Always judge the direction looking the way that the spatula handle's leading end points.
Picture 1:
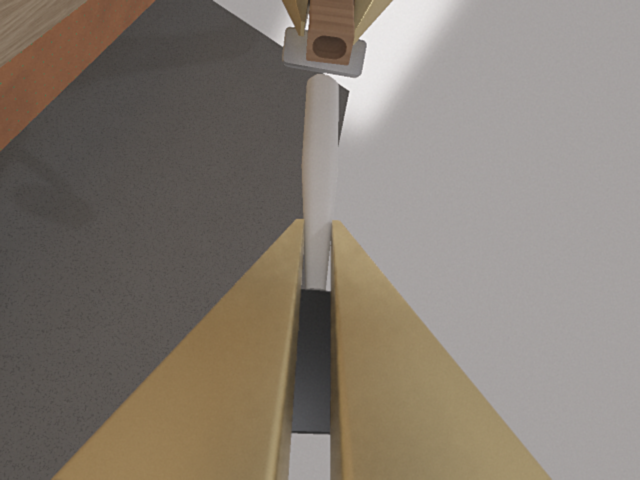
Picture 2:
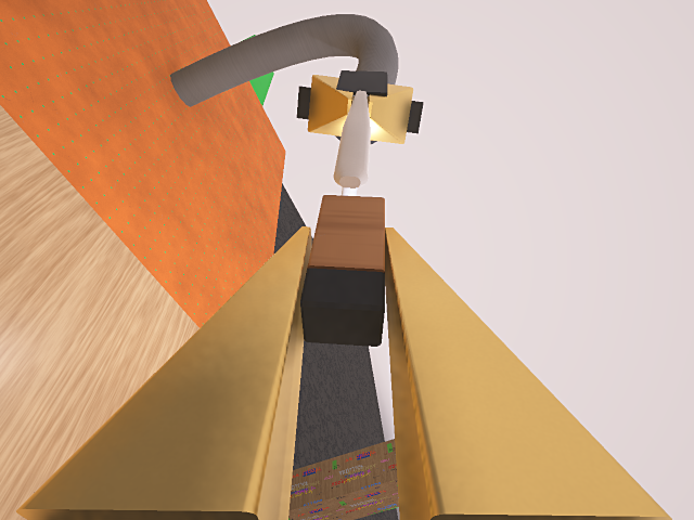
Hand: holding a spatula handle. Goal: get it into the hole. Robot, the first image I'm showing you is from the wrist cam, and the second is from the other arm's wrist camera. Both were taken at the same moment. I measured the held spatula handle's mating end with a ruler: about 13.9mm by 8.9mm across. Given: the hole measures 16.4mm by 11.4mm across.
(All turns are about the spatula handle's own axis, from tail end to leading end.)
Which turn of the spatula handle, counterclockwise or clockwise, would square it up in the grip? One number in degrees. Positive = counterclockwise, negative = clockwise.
5
